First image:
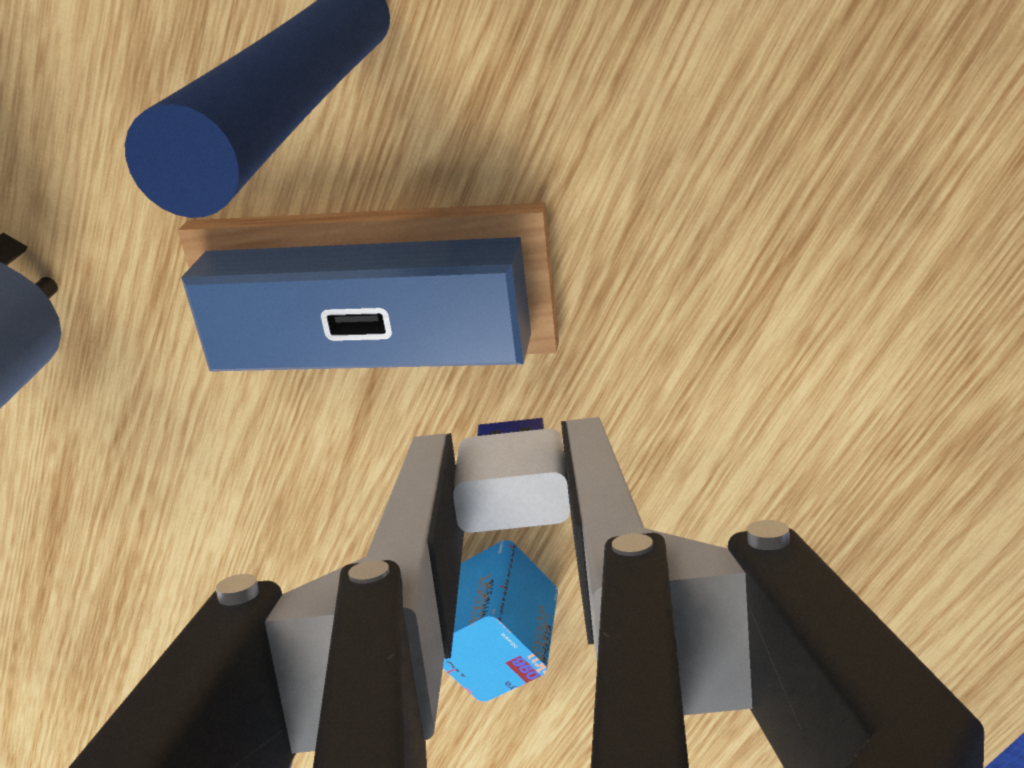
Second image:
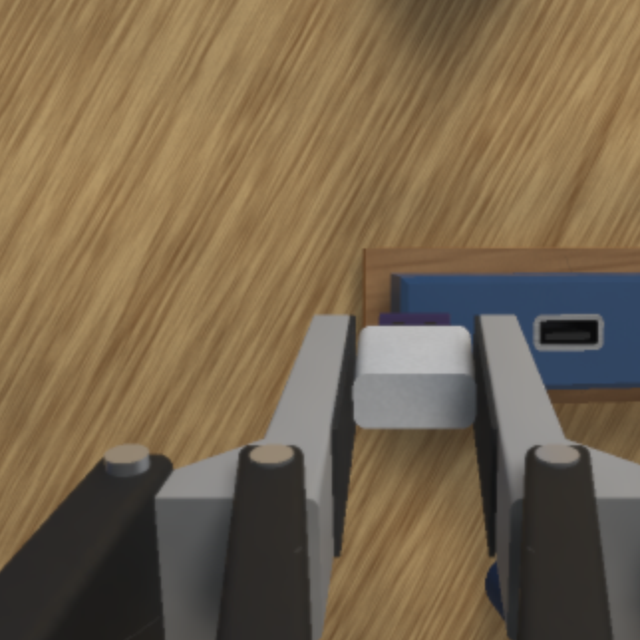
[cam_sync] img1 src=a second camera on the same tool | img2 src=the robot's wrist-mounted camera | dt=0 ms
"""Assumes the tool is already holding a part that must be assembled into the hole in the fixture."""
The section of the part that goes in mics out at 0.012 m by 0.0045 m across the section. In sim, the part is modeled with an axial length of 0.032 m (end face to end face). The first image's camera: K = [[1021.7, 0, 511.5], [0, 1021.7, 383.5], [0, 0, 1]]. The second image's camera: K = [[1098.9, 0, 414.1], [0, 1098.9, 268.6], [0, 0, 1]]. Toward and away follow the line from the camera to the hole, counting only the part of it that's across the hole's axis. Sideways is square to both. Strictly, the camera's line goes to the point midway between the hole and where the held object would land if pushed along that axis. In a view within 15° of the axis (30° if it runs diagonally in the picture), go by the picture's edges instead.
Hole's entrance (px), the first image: [356, 324]
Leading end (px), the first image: [511, 432]
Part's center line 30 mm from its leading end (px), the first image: [511, 496]
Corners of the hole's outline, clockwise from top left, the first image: [325, 314], [382, 312], [386, 334], [330, 335]
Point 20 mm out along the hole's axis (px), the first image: [329, 372]
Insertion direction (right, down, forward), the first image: [0.14, -0.52, 0.84]
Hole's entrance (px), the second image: [568, 332]
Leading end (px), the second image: [414, 324]
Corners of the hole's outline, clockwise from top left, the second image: [539, 320], [598, 319], [597, 344], [539, 345]
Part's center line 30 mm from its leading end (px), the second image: [414, 394]
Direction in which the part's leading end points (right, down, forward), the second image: [0.00, -0.29, 0.96]
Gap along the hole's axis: 34.0 mm
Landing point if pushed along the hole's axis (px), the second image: [386, 308]
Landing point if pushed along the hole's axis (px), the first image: [533, 341]

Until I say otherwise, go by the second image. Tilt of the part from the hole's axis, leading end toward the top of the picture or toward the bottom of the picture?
Up

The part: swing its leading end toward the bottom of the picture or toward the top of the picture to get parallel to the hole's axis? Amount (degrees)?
Down, 14 deg

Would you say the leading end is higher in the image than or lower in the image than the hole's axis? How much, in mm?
Higher, 5.5 mm

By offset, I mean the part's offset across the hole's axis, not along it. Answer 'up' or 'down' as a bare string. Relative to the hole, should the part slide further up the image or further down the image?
down

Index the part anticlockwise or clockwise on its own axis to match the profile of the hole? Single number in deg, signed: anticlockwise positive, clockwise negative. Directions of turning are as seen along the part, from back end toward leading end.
-1

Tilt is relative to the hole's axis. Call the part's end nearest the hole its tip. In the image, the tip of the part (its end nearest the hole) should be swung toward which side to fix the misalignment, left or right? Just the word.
left

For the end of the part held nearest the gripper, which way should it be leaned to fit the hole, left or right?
right

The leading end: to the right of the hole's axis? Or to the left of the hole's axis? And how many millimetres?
Left, 38.1 mm

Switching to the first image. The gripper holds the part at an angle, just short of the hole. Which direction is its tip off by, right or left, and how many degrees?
Left, 2 degrees

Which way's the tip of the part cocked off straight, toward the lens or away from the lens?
Away
